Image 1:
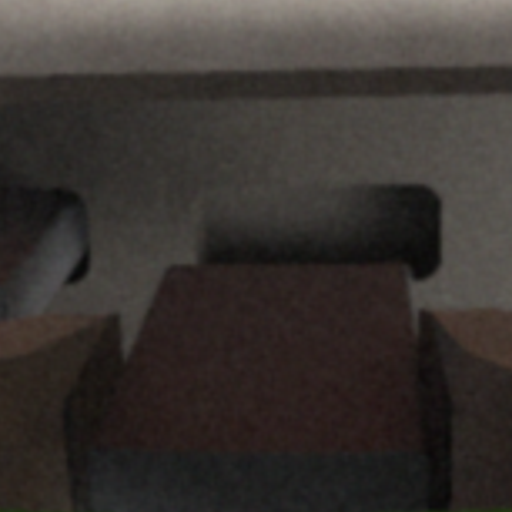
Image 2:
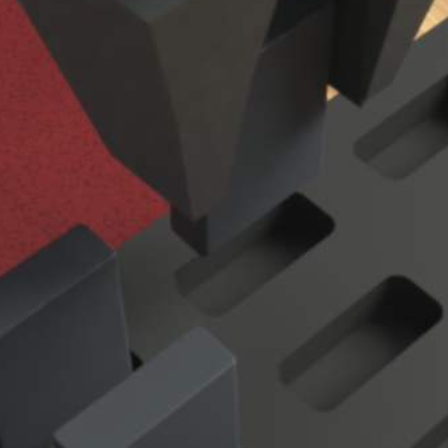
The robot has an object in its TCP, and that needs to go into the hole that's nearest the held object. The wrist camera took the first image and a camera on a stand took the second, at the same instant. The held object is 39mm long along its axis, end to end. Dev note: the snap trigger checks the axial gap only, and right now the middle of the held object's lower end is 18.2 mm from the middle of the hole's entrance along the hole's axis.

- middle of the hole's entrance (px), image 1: (317,235)
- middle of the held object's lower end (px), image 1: (287,300)
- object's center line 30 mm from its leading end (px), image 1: (266,440)
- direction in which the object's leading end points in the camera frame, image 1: [0.02, -0.21, 0.98]
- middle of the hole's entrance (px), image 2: (254,252)
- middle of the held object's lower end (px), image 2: (247,198)
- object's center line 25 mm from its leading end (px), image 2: (248,95)
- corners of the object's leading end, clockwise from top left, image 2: (167,227), (288,141), (323,170), (203,260)
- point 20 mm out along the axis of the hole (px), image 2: (253,175)
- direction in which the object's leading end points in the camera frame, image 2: [-0.06, 0.56, 0.83]
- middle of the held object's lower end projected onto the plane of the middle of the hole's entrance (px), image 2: (249,268)
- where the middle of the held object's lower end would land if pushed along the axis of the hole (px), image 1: (293,250)

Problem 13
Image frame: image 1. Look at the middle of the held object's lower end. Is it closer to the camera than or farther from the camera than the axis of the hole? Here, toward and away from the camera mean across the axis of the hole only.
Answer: farther

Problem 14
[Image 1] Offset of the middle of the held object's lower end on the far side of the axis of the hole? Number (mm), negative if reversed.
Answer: +2.2

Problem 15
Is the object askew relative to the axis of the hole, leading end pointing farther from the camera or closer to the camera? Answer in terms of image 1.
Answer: closer

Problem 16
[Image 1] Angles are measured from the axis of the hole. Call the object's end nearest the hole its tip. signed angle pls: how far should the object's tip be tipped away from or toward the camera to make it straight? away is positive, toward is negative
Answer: +3°

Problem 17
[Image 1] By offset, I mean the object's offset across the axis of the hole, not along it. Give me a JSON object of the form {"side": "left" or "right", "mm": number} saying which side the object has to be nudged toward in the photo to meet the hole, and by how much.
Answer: {"side": "right", "mm": 2.8}

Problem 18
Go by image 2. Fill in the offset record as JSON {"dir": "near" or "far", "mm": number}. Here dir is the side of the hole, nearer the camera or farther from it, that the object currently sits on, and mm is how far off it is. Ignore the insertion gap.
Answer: {"dir": "near", "mm": 3.5}

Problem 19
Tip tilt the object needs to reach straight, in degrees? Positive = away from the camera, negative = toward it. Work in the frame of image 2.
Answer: -3°

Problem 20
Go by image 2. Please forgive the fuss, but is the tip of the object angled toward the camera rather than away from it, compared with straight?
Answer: No
